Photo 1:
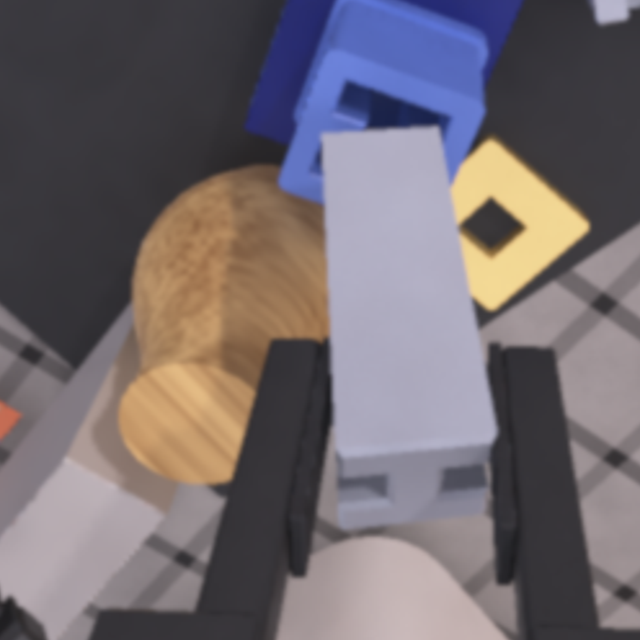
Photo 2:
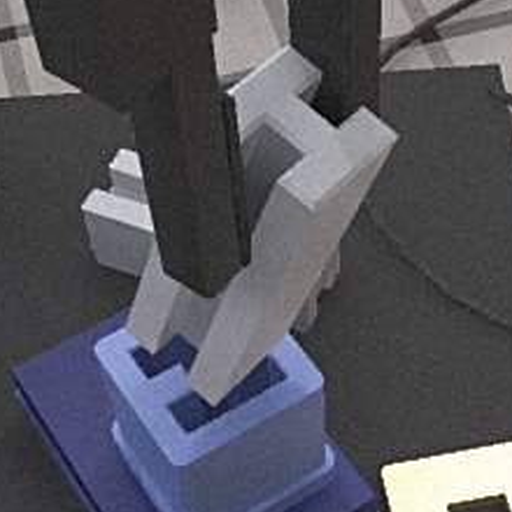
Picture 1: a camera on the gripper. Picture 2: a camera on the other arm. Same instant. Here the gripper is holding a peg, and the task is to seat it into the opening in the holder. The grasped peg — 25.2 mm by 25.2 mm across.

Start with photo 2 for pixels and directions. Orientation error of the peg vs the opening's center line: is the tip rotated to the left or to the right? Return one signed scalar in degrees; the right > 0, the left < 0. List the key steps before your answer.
Tip at (205, 335)
50 mm back along its center line: (267, 199)
If it were straight, that would be at (177, 179)
The difference has a component of 84.9 px to the right
At about 5.49 px/mm, that's 84.9 / 5.49 = 15.5 mm
Its back end leans asin(15.5 / 50) = 18° that way, so its tip points to the left
So: -18
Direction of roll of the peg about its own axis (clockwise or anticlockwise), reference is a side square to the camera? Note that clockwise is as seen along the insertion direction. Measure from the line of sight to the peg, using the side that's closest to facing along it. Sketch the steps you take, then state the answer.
Across its tip, its midline runs from (165, 301) to (245, 370)
Square to the camera, that would run from (156, 313) to (254, 357)
So it's rolled about 19° clockwise
So: Clockwise
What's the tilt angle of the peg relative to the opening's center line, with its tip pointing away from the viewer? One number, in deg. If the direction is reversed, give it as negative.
7
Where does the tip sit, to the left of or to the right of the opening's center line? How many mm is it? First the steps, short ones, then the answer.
Tip at (205, 335), opening at (207, 363)
Gap along the axis ≈ 10.2 mm
Pushed straight in, it lands at (209, 361)
Its miss has a component of 2.5 px to the right
Scale that way ≈ 4.48 px/mm
Offset = 2.5 / 4.48 = 0.6 mm
So: Right, 0.6 mm
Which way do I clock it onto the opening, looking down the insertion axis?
Clockwise
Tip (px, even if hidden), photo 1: (379, 168)
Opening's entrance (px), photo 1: (379, 146)
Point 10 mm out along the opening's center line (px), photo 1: (376, 167)
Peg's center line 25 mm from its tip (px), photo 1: (389, 257)
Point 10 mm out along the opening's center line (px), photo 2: (203, 338)
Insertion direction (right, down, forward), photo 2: [0.02, 0.52, 0.85]
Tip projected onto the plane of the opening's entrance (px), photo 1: (383, 146)
